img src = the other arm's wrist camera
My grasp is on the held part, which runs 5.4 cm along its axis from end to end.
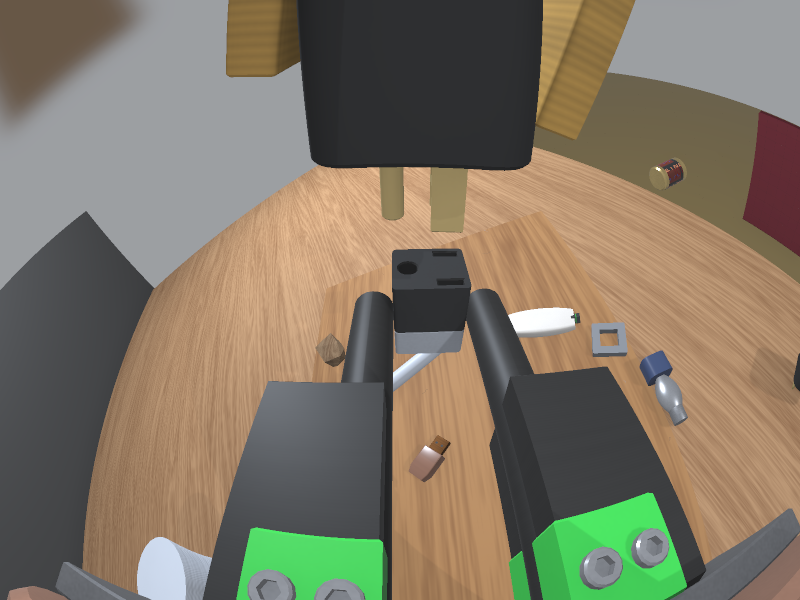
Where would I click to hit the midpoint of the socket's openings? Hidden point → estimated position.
(429, 267)

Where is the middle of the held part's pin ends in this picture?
(420, 217)

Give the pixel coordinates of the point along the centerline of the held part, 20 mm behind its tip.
(421, 123)

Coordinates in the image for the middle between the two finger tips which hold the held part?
(409, 80)

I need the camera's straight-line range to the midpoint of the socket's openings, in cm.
8.9 cm

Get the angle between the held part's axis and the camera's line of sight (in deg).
65

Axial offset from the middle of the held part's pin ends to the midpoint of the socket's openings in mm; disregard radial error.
20 mm

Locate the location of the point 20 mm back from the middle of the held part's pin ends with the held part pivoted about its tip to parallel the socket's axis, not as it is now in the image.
(421, 124)

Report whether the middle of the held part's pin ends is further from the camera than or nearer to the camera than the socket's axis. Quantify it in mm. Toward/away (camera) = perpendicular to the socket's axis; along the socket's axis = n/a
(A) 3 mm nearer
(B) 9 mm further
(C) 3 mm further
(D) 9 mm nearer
D

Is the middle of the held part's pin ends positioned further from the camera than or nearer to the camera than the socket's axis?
nearer

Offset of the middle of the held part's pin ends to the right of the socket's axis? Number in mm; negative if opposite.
-2

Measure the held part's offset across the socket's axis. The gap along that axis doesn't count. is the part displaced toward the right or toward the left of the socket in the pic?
toward the left

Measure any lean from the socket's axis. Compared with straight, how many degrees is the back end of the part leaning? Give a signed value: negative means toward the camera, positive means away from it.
+3°

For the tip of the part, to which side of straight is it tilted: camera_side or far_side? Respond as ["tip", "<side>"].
["tip", "camera_side"]

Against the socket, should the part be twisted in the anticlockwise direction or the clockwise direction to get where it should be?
anticlockwise
